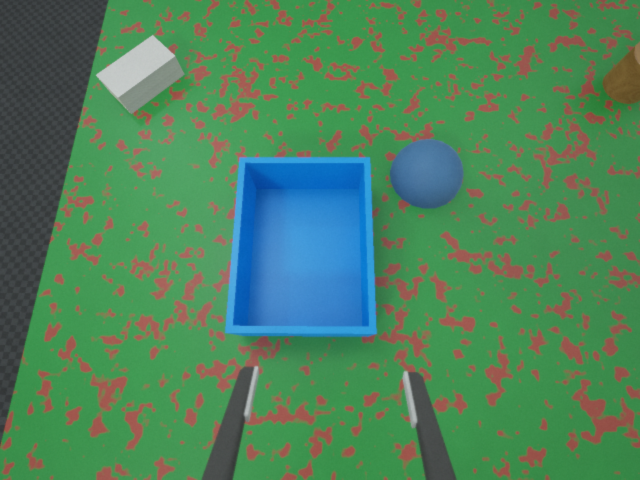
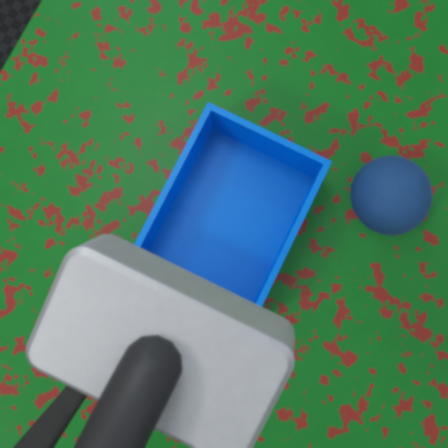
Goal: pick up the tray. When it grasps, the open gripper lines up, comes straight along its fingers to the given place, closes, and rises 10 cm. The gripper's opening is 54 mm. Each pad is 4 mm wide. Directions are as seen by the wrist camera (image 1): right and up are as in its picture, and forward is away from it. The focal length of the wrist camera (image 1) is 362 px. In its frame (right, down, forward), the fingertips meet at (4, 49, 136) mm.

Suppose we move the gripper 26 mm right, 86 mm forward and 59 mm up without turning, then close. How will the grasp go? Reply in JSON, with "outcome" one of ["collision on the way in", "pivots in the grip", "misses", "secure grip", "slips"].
{"outcome": "misses"}
